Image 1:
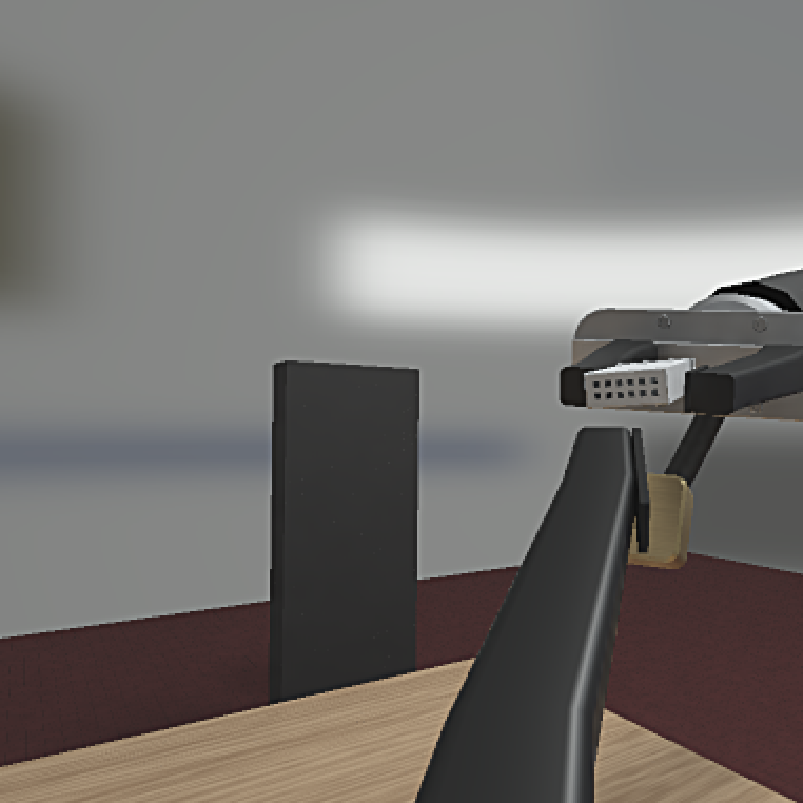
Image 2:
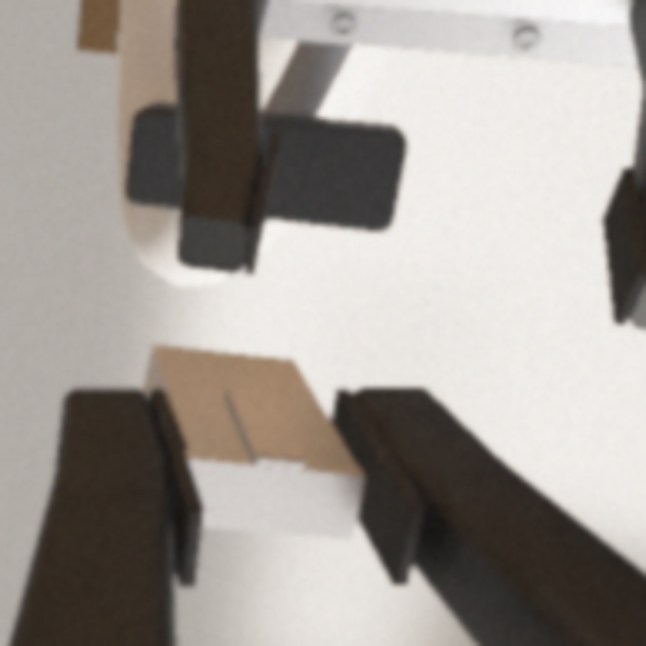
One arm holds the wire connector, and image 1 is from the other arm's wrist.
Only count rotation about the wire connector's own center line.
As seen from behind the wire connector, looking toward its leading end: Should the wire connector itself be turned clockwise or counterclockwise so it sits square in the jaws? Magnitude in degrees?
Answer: Counterclockwise, 7 deg
